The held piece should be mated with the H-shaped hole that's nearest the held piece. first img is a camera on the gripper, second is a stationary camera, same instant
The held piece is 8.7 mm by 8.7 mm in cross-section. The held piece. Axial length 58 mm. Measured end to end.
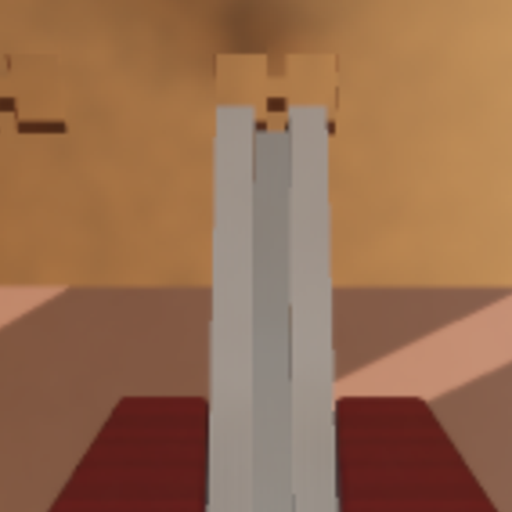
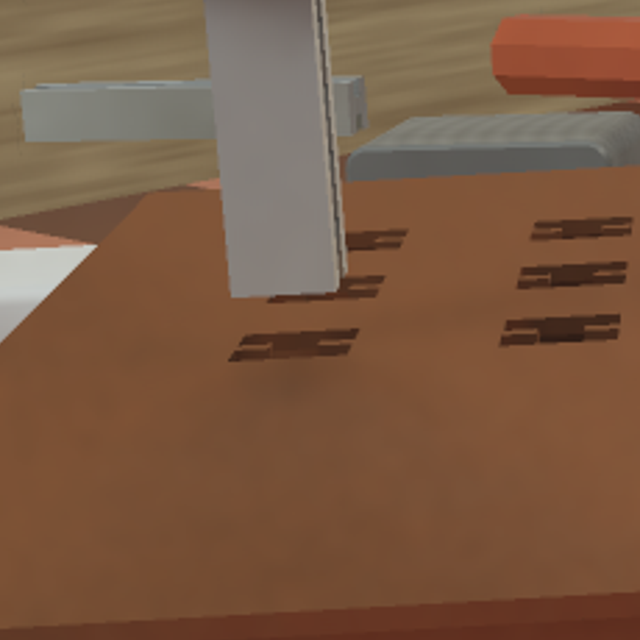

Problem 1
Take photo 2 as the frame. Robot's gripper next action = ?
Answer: It's lined up and straight, so slide it straight in.
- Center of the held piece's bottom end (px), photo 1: (271, 142)
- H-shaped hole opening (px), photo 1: (276, 94)
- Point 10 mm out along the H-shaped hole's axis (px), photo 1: (276, 190)
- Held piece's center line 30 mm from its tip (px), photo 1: (271, 465)
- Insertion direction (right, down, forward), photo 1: [0.00, -0.80, 0.59]
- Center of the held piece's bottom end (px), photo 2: (290, 284)
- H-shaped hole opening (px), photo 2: (294, 344)
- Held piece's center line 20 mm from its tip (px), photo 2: (269, 47)
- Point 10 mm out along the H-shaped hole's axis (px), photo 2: (284, 228)
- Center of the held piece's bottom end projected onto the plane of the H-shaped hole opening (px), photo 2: (295, 343)
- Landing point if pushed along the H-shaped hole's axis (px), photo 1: (270, 94)
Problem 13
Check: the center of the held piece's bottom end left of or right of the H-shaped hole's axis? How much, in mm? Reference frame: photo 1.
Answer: Left, 0.4 mm
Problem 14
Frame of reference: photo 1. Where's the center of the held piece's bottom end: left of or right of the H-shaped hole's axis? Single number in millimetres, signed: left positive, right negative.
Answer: 0.4
